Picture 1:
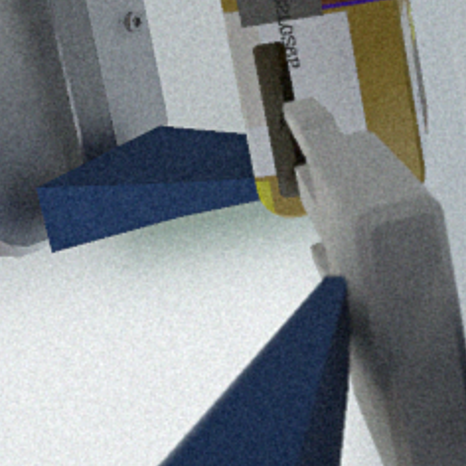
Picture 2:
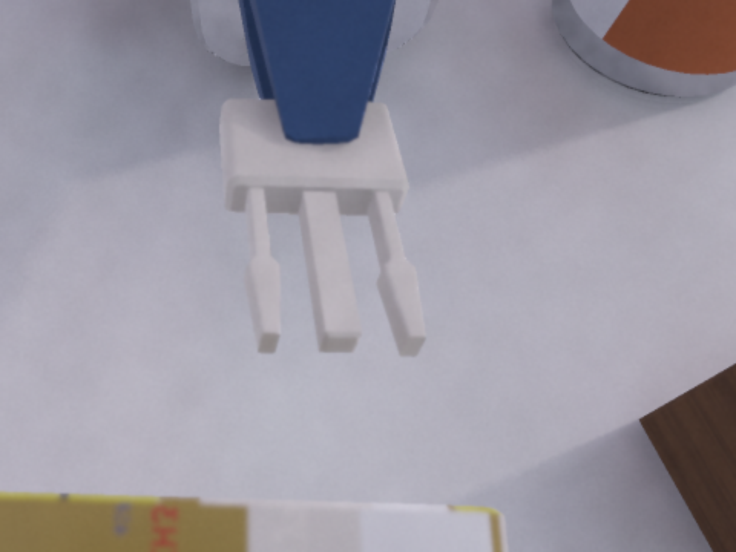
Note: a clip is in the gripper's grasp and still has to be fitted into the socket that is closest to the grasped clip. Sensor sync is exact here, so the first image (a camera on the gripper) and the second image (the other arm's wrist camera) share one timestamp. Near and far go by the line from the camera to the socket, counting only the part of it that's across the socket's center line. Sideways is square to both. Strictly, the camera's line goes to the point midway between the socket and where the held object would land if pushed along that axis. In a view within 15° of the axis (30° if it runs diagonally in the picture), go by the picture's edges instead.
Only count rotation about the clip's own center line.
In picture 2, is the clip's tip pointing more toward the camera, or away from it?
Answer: Toward
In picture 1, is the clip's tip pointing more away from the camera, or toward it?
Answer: Away
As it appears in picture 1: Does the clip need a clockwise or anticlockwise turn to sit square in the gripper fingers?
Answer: Clockwise
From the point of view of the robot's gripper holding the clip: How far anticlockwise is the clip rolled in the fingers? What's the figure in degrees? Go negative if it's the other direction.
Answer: 11
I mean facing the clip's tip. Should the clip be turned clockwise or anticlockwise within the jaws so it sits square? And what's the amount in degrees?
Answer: Anticlockwise, 11°
